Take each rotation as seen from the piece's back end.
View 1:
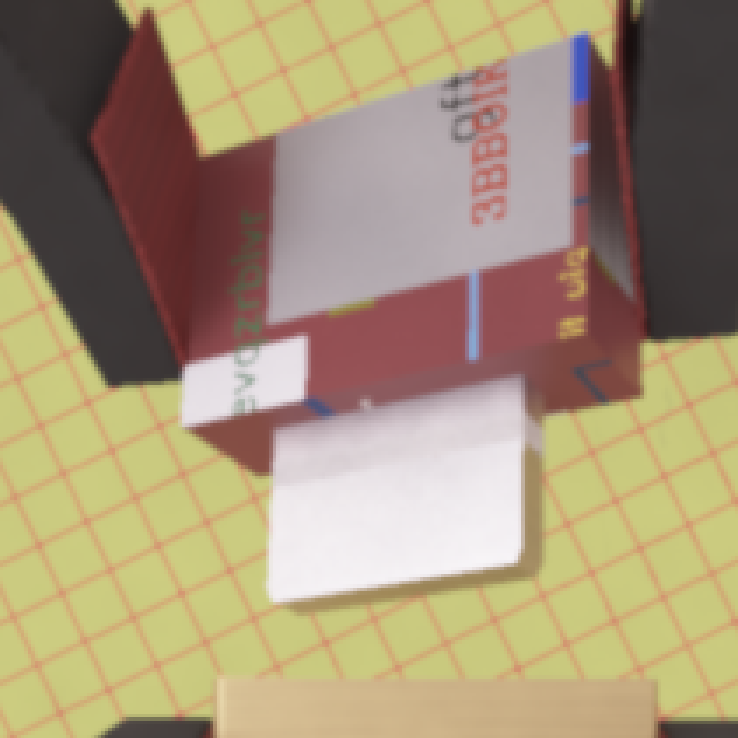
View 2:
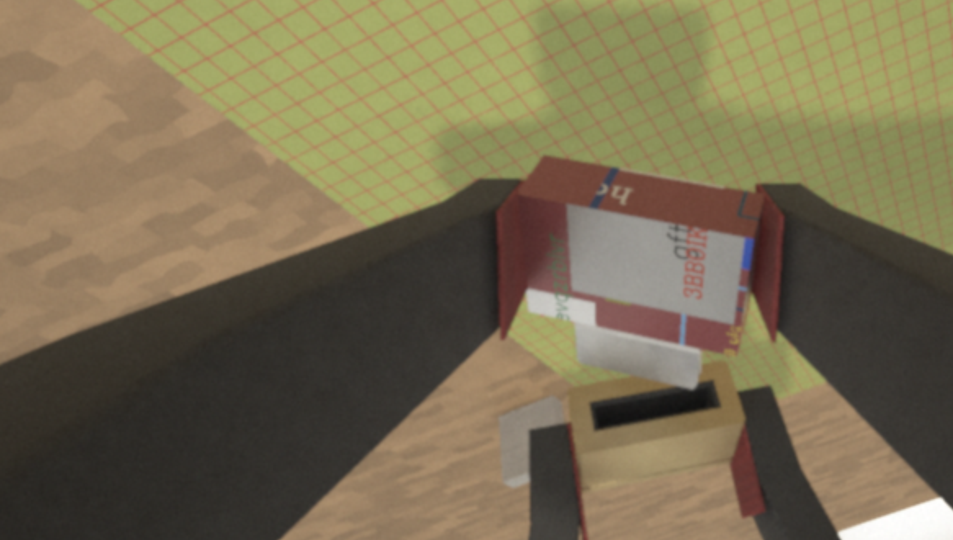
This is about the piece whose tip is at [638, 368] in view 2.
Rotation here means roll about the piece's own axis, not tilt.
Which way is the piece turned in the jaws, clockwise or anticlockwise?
clockwise

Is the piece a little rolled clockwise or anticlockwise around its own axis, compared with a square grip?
clockwise
